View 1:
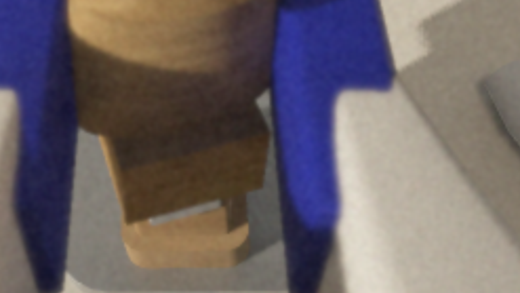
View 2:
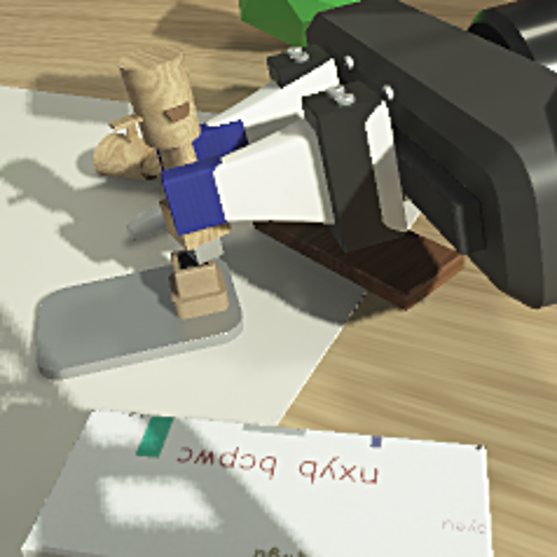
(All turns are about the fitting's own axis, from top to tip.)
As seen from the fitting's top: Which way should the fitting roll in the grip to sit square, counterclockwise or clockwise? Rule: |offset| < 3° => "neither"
Clockwise

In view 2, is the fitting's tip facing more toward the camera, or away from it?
Away

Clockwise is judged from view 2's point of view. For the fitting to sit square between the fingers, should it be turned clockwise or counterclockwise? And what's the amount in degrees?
18° clockwise
